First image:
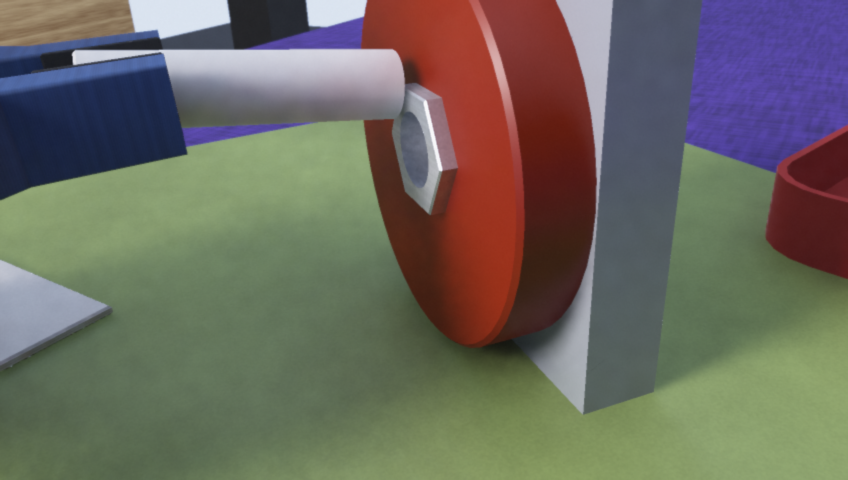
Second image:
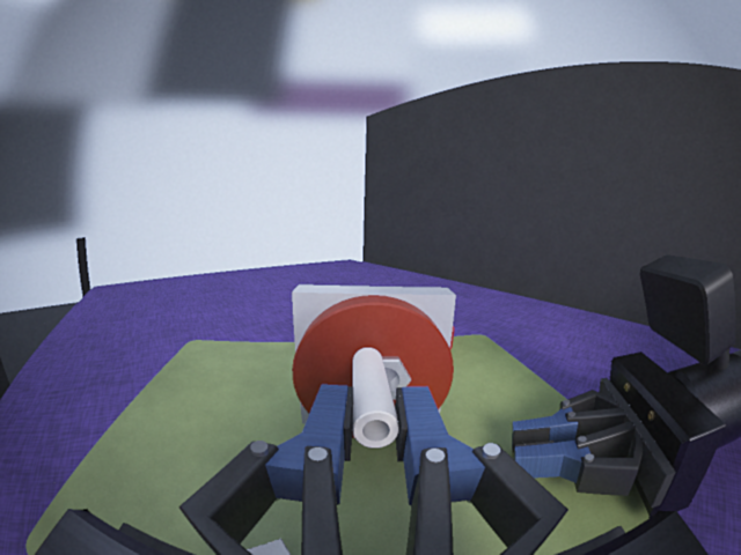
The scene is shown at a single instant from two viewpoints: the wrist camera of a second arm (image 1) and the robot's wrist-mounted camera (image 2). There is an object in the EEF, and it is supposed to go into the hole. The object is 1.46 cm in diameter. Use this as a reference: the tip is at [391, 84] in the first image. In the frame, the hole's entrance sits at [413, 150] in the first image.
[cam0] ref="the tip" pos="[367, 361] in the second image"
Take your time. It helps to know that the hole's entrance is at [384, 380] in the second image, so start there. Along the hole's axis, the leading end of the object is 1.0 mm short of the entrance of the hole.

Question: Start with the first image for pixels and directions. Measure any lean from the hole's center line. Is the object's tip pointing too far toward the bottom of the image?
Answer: Yes
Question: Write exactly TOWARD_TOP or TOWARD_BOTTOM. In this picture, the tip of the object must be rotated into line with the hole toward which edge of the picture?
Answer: TOWARD_TOP
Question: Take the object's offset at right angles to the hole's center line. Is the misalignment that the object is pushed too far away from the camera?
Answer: Yes
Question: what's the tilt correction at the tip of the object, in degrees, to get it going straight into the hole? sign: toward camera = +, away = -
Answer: +3.2°
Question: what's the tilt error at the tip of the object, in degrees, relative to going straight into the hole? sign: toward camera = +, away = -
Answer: -3.2°
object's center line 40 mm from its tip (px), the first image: [198, 89]
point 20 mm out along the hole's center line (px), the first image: [322, 165]
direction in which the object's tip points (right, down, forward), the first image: [0.92, -0.11, 0.39]
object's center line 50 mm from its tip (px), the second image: [374, 412]
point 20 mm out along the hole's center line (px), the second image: [387, 402]
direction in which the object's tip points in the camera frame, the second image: [-0.05, -0.09, 0.99]
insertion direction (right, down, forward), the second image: [-0.03, -0.20, 0.98]
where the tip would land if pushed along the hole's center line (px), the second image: [367, 360]
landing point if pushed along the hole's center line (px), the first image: [396, 83]
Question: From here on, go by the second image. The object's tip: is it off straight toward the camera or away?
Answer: Away, by 6.2°.
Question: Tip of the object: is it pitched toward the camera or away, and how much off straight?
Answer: Away, 6.2°
